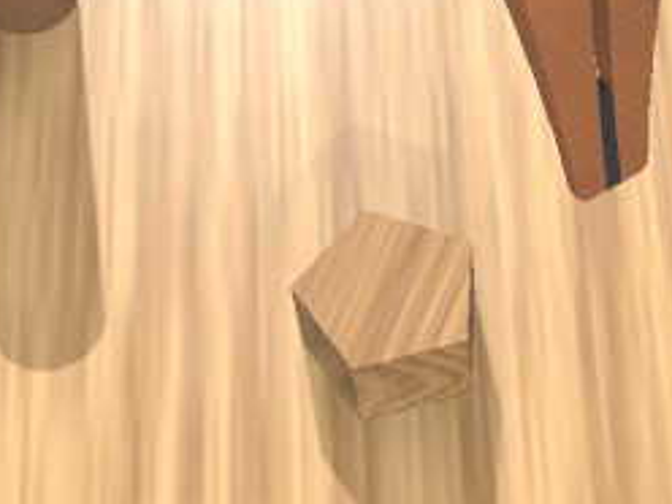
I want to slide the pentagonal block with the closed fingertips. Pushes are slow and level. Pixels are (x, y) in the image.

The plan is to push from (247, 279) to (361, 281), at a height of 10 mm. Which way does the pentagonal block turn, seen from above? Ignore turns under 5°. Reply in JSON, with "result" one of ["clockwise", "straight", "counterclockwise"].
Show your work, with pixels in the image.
In the image, it goes mostly right.
The center of mass is at (393, 317).
The push's line passes above the center of mass.
Pushing right, above the center of mass, turns it clockwise.
Answer: {"result": "clockwise"}
